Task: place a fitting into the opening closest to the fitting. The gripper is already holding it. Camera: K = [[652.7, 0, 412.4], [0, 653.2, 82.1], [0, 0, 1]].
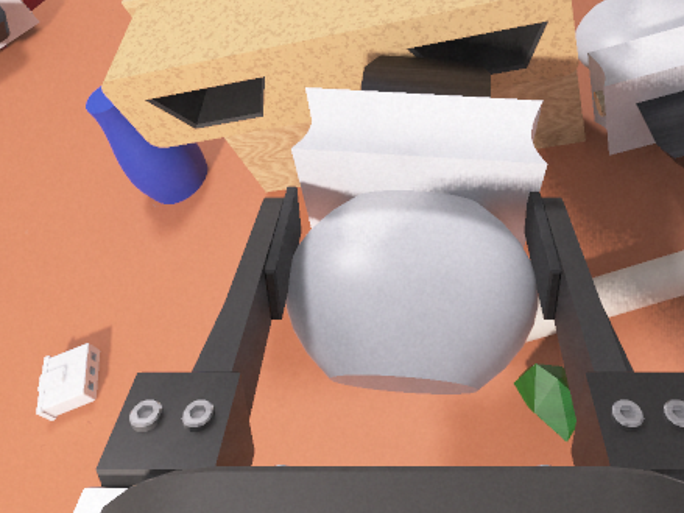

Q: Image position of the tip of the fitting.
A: [428, 70]
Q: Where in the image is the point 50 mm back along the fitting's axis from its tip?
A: [416, 223]
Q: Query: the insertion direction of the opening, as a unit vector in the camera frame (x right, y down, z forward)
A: [0.00, -0.73, 0.69]
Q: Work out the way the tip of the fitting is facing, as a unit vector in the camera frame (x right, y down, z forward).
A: [0.07, -0.76, 0.64]
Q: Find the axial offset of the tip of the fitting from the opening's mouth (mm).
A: 1.1 mm
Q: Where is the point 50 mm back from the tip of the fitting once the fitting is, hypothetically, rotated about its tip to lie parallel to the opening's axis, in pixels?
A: [431, 218]
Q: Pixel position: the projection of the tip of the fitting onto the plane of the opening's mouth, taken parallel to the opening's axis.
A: [427, 67]
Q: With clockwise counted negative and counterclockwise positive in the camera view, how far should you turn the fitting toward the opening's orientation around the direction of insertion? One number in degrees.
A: +15°
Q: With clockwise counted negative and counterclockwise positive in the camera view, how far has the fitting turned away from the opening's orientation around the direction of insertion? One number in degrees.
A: -15°
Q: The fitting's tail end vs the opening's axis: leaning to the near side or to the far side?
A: Far side
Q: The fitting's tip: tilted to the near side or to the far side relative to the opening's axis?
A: Near side
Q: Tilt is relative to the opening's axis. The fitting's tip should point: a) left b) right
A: a
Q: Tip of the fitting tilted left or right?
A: Right
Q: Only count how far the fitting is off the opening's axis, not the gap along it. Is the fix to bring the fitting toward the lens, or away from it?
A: Toward the lens, 3.4 mm.
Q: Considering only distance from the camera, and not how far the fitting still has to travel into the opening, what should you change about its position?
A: Move it closer to the camera
